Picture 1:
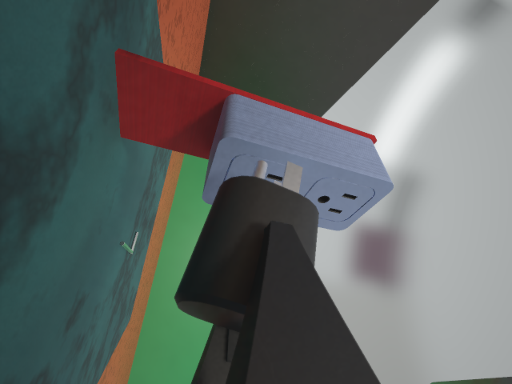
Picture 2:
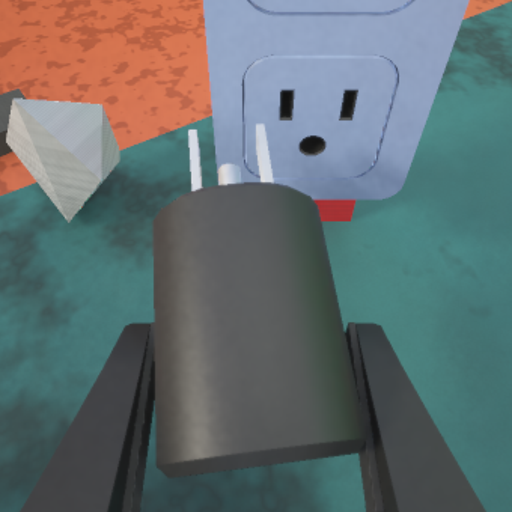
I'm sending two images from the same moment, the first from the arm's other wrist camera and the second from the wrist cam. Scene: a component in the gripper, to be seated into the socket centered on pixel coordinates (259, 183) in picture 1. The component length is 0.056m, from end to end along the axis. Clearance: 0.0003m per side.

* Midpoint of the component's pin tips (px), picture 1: [275, 169]
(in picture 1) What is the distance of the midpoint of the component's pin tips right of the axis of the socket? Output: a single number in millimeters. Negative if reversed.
7
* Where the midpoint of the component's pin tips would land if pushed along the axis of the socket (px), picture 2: [229, 125]
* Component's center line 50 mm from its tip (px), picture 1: [243, 298]
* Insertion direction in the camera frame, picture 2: [0.00, -0.76, 0.65]
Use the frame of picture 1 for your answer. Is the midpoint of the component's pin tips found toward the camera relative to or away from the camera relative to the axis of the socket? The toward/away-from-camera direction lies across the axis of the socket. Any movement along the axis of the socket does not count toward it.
Toward
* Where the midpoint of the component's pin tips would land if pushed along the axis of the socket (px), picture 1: [274, 155]
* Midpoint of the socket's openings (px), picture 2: [315, 125]
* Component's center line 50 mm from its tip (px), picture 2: [257, 418]
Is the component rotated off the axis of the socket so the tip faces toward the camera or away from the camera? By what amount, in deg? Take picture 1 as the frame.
Toward, 1°
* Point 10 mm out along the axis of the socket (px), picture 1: [259, 200]
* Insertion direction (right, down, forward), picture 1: [0.00, -0.76, 0.65]
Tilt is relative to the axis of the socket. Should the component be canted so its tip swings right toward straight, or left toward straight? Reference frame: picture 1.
Left
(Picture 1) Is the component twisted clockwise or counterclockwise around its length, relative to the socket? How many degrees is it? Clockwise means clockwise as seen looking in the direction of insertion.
0°
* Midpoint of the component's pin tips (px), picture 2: [227, 151]
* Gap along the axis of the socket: 8 mm
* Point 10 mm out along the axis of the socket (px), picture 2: [319, 157]
